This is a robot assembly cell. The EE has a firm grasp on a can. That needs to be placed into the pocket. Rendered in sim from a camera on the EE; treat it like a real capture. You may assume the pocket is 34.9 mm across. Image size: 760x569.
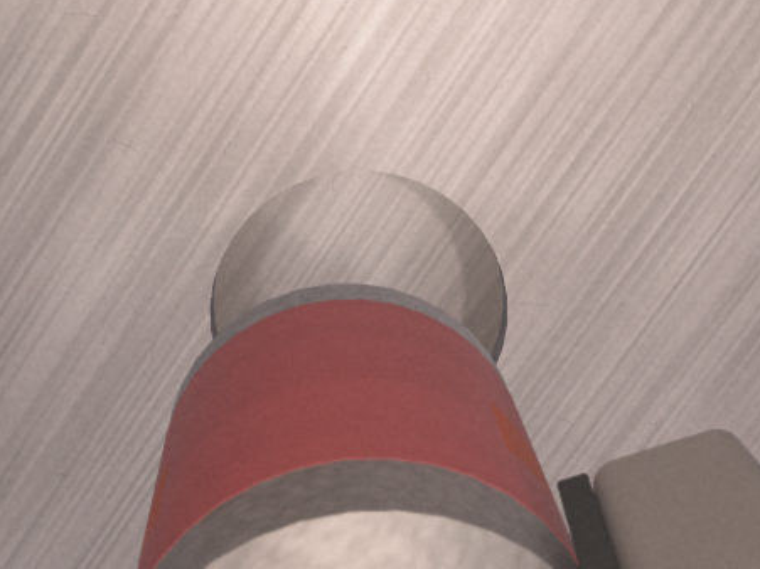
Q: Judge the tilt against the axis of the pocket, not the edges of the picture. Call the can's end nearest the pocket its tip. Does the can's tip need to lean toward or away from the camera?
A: It needs to lean away from the camera.
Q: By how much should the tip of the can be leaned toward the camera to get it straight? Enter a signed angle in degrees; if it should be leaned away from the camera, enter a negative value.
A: -2°
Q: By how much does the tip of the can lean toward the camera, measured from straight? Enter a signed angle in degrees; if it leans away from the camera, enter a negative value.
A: 2°
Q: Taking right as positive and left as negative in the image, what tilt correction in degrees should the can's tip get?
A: 2°
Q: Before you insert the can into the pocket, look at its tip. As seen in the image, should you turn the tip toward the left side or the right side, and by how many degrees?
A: The right side, 2 degrees
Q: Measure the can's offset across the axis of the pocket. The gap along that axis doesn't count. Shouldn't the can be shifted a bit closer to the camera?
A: No
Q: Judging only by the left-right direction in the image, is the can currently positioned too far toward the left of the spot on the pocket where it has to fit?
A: Yes
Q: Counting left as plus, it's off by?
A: 1.9 mm
